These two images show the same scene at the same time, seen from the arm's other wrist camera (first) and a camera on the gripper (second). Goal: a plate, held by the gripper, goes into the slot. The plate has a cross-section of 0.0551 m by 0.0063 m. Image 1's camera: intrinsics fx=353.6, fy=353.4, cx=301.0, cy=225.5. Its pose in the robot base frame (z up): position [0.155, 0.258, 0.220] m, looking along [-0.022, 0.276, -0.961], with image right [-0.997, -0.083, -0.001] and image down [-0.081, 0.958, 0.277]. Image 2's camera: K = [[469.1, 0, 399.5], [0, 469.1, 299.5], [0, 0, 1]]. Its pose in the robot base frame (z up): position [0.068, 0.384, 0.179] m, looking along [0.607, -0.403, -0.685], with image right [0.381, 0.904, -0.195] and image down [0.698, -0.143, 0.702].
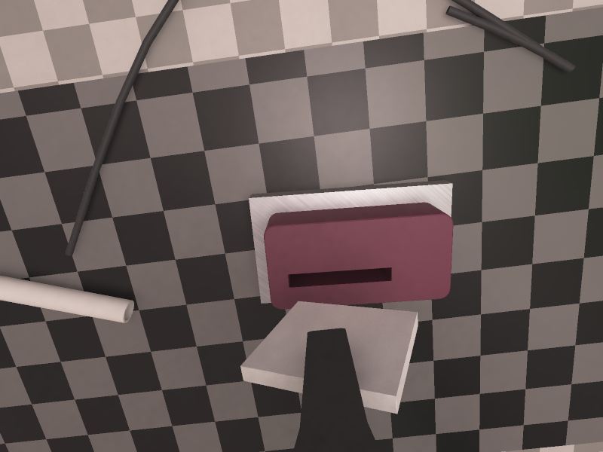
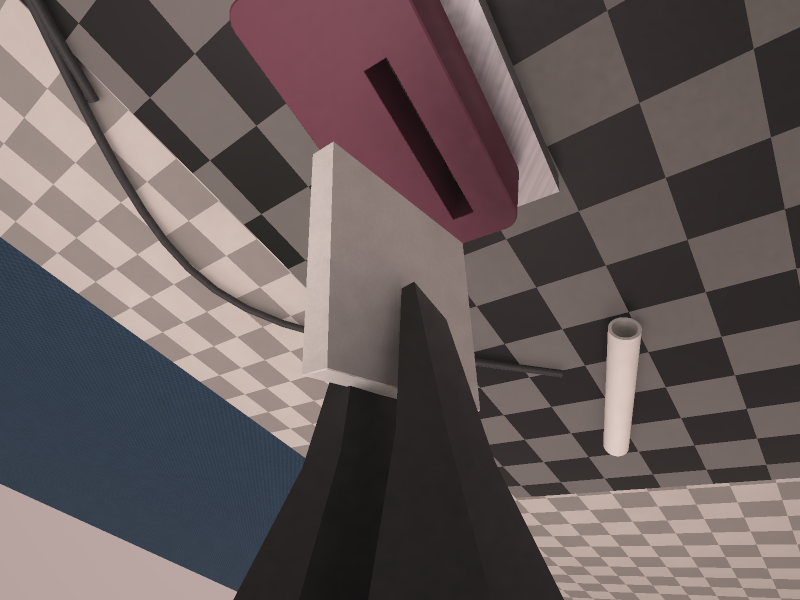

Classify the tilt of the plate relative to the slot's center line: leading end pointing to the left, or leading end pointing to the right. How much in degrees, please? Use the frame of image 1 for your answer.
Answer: 24° right
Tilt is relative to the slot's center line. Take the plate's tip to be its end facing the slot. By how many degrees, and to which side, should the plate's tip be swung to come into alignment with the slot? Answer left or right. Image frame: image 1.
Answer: 24 degrees, left
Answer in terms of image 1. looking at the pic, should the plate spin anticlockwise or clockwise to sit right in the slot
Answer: clockwise
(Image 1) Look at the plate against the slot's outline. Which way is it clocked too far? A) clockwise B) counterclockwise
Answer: B
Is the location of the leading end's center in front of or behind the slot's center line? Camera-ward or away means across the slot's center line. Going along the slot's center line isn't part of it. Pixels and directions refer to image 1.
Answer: behind
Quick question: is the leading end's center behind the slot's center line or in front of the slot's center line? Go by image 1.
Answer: behind
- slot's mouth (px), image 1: (340, 277)
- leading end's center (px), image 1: (354, 312)
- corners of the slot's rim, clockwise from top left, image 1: (288, 274), (391, 267), (391, 280), (289, 287)
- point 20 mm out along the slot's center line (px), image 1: (344, 294)
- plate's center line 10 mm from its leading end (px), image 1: (347, 323)
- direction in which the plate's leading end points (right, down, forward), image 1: [0.41, -0.28, 0.87]
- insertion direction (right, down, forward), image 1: [0.00, -0.28, 0.96]
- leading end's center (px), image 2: (399, 204)
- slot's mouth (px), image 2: (423, 148)
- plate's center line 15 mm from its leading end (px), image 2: (401, 255)
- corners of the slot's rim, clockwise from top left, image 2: (364, 71), (386, 57), (473, 212), (453, 219)
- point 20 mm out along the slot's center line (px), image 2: (412, 181)
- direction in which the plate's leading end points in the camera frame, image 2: [-0.04, -0.91, 0.41]
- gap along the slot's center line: 3.6 cm
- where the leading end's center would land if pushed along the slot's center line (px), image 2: (421, 140)
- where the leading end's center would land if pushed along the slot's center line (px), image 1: (344, 278)
